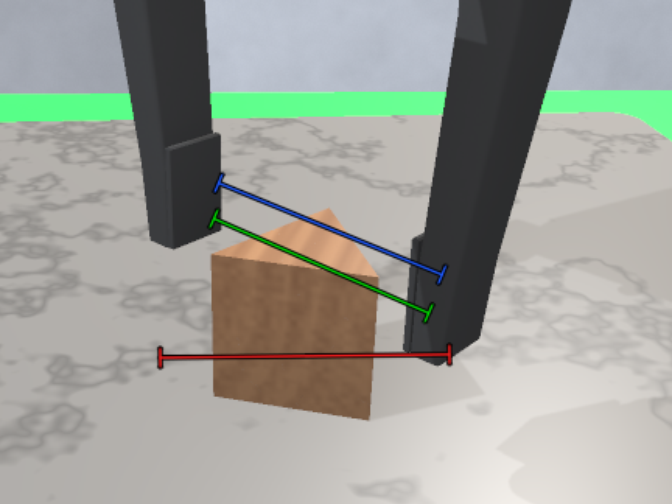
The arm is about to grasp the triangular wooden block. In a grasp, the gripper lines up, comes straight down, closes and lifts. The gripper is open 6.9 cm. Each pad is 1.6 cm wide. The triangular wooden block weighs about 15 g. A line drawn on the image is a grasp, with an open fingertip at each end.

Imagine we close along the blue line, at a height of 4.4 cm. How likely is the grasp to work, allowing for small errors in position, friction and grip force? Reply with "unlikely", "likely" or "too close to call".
unlikely
